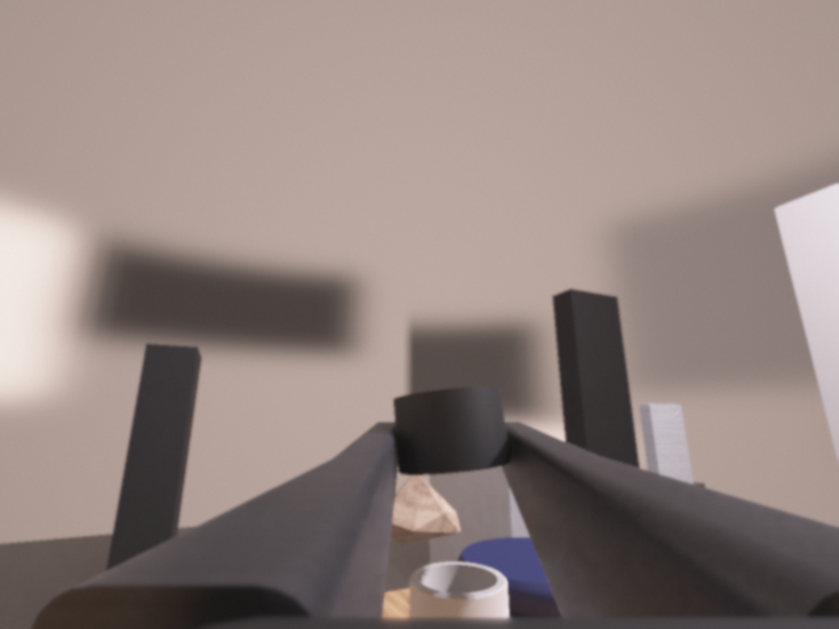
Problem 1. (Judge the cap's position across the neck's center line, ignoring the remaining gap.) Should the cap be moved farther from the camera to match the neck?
Yes
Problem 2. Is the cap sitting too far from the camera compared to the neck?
No
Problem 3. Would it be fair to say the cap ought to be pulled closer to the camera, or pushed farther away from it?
pushed
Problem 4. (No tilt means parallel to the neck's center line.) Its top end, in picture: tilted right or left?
left
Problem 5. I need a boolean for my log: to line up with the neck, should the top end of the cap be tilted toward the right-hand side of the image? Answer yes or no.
yes
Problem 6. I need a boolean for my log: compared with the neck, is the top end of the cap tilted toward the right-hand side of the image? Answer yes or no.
no
